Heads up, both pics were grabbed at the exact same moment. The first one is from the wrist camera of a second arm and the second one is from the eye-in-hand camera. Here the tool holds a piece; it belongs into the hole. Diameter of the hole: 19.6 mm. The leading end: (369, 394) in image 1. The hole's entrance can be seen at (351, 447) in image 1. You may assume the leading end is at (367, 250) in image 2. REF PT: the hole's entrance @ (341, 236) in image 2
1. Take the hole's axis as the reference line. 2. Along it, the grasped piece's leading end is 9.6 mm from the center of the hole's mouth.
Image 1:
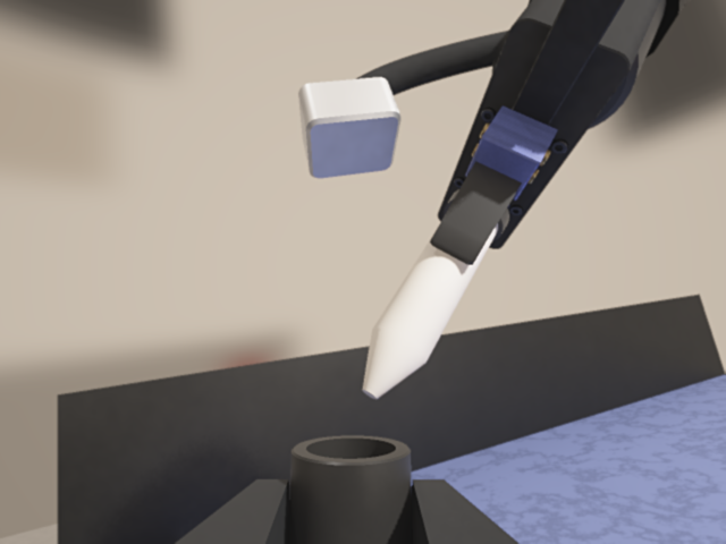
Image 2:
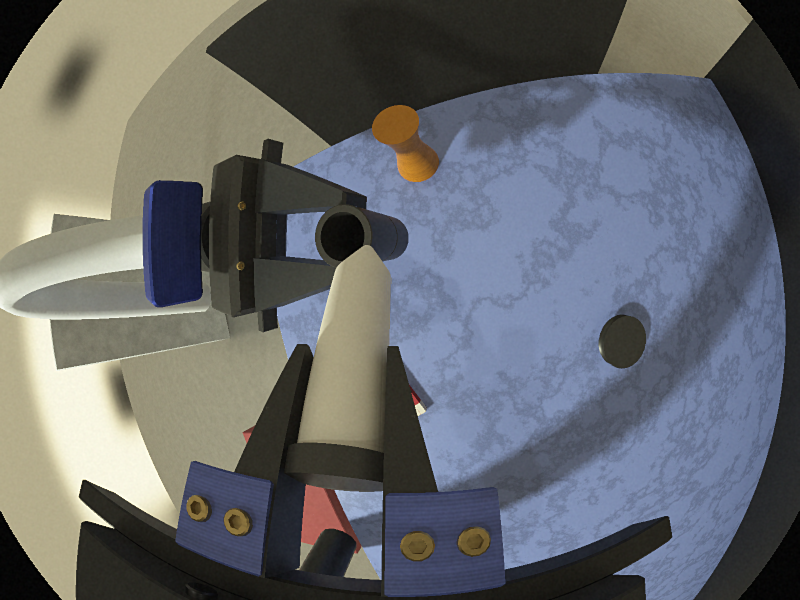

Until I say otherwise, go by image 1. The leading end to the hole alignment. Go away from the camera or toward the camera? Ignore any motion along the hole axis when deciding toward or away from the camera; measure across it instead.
toward
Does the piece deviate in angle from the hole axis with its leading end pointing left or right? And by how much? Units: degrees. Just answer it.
left, 32°
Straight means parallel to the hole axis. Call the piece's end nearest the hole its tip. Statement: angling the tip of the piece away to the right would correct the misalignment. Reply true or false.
true
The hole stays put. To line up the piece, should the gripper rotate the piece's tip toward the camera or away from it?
Rotate the tip 18° away from the camera.
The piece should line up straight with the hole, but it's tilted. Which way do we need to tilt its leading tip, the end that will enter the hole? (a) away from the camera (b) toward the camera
a
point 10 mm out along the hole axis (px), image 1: (351, 399)
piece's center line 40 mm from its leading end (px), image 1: (437, 281)
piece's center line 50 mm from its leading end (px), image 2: (348, 382)
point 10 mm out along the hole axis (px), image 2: (328, 236)
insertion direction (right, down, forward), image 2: [0.27, -0.19, 0.94]
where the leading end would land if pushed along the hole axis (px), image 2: (377, 249)
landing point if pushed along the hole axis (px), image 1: (369, 433)
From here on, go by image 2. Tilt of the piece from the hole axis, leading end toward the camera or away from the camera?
away
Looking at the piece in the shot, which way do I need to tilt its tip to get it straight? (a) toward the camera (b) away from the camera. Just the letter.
a
